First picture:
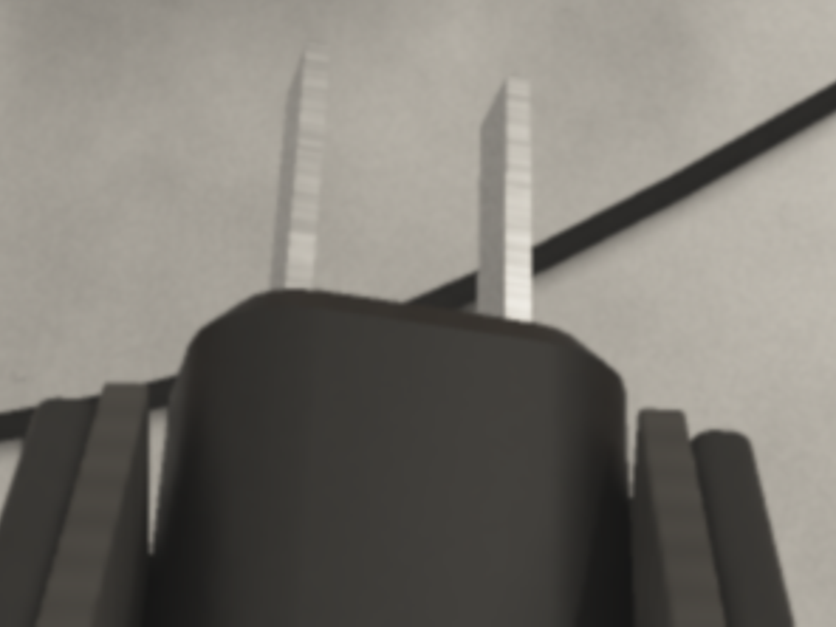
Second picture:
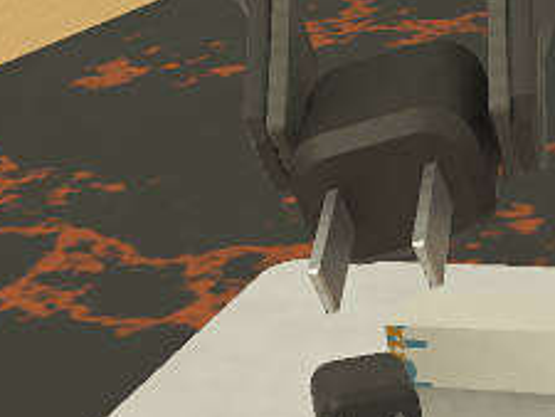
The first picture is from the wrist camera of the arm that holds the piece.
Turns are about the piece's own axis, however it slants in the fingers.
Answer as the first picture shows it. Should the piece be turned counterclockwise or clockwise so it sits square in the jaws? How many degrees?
counterclockwise, 12°
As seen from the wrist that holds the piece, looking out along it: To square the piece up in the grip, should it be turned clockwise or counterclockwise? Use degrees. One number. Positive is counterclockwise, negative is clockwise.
12
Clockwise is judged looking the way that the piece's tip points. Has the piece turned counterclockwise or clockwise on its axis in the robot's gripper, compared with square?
clockwise
